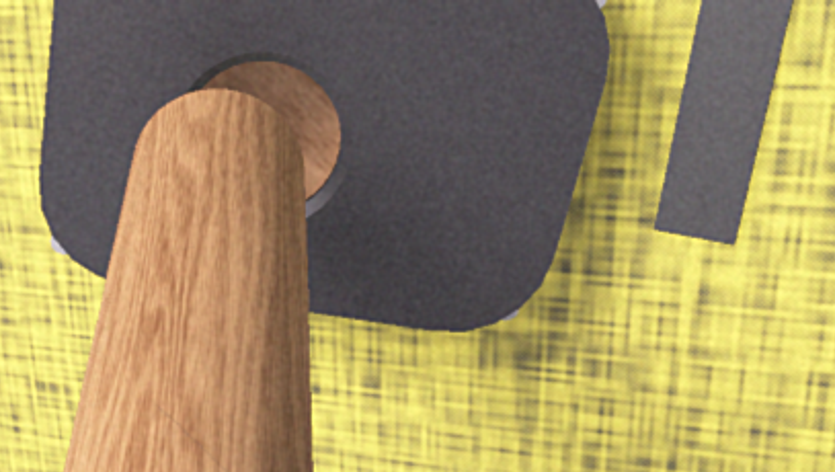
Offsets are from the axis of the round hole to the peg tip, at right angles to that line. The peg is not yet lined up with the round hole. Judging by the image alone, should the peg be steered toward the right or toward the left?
Toward the right
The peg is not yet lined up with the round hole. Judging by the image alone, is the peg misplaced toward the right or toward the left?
Toward the left
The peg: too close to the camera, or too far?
Too close
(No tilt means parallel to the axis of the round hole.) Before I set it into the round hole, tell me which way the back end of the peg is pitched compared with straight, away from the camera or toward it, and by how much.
Away from the camera by 4°
